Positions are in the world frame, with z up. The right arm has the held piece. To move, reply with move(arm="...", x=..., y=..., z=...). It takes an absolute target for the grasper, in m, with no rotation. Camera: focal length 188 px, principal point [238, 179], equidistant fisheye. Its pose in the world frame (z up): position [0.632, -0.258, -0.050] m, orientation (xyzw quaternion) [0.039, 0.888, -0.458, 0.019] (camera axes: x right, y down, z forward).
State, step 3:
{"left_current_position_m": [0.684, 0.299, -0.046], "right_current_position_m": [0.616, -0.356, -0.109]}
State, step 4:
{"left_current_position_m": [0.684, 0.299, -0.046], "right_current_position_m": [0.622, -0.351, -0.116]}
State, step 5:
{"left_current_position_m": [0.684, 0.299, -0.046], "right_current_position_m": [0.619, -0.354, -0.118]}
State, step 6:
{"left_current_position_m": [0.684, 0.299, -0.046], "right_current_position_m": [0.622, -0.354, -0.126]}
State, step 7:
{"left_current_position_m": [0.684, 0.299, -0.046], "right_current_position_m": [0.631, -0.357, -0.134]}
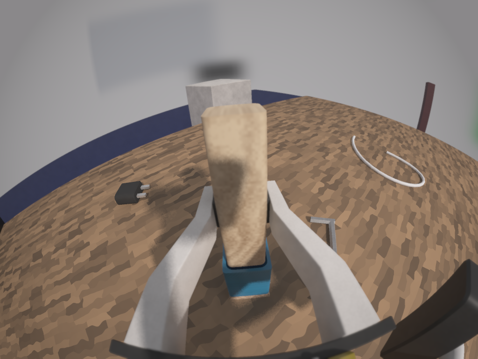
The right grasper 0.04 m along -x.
move(arm="right", x=0.591, y=-0.357, z=-0.134)
